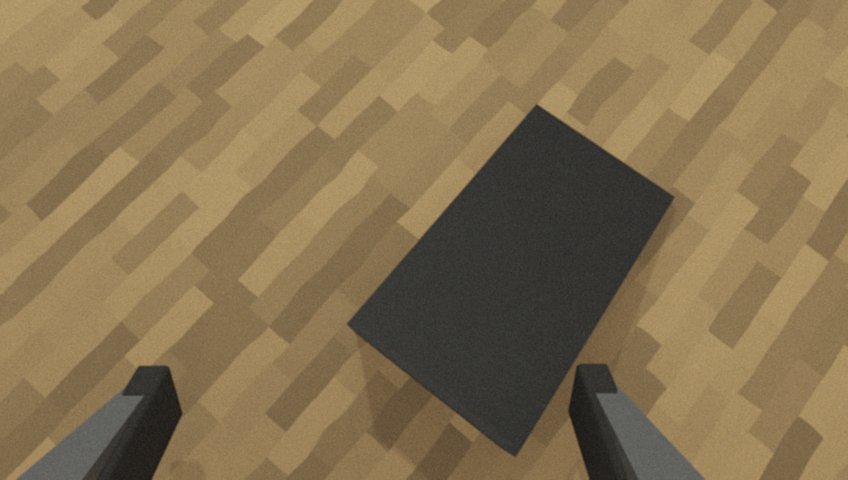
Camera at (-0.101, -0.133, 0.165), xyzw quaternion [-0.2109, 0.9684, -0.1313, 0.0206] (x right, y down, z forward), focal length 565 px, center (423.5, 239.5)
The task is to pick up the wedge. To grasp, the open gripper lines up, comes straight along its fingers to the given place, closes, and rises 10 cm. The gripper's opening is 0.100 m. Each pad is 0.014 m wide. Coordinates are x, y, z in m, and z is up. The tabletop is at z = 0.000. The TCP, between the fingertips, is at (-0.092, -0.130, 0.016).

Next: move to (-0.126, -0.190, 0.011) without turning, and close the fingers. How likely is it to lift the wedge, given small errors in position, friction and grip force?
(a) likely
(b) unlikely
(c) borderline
b

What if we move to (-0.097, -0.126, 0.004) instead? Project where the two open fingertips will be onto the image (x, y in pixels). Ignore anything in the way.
(204, 409) and (572, 407)
